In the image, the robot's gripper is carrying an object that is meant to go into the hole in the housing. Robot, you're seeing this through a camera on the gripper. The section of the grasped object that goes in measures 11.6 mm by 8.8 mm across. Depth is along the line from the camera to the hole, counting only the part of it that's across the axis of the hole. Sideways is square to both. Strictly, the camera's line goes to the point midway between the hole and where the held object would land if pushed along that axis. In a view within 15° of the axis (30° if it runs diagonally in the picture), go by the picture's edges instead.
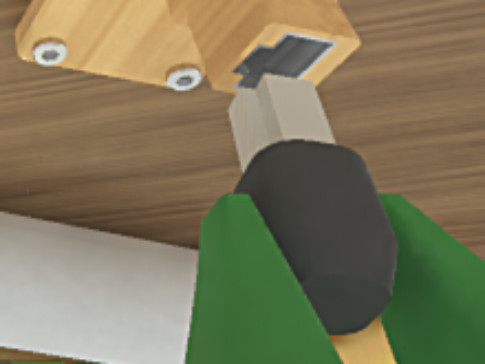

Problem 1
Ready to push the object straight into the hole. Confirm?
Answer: Not yet. Tilt the object's back end 5 degrees right and 12 degrees to the far side, pivoting on its leading end. Roll it 12 degrees clockwise, as seen from its back end. Shift the object 3.5 mm right and 3.2 mm to the near side. Then guide it straight in.
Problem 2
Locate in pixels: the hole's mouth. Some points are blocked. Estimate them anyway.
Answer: (283, 65)
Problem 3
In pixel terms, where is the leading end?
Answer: (272, 104)
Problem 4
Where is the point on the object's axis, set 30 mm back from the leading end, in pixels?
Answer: (324, 278)
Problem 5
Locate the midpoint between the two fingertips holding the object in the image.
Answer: (296, 205)
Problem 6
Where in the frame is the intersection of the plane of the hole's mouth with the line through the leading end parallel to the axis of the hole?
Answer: (263, 85)
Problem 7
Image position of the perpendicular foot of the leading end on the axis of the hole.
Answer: (292, 84)
